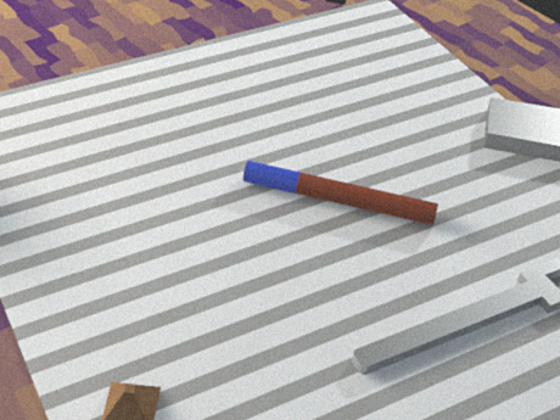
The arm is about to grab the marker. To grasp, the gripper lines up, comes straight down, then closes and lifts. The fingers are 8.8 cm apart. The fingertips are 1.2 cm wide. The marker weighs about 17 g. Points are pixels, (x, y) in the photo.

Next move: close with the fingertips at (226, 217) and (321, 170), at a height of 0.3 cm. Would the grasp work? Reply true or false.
true
